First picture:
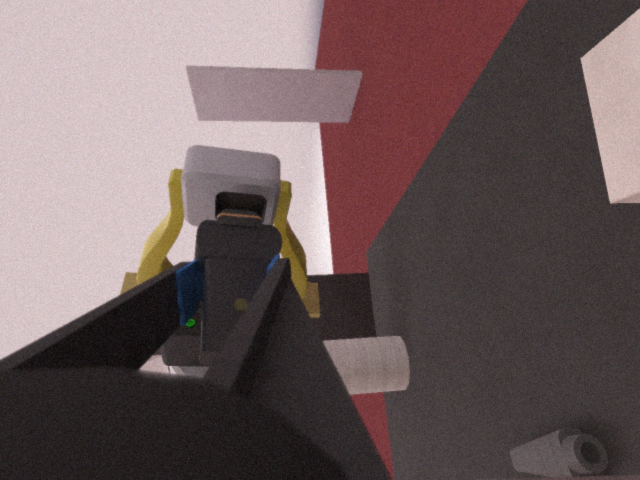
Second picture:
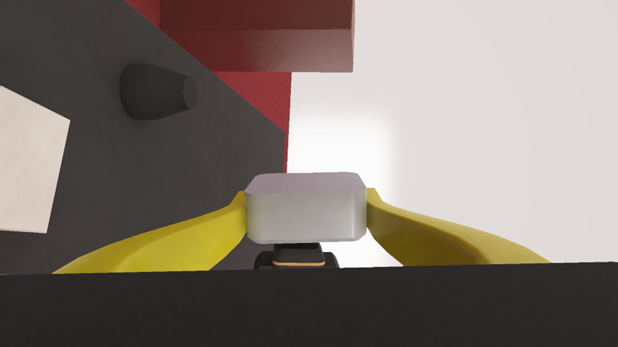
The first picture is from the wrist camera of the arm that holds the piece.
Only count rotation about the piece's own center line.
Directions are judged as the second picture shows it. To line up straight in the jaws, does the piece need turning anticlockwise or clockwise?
Clockwise
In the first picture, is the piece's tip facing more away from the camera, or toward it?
Away
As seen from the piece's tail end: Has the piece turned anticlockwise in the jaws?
No
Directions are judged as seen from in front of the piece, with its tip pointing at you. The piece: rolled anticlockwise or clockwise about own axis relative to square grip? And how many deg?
Anticlockwise, 19°
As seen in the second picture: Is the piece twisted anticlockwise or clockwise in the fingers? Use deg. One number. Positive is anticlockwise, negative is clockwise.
19
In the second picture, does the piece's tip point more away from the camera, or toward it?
Toward
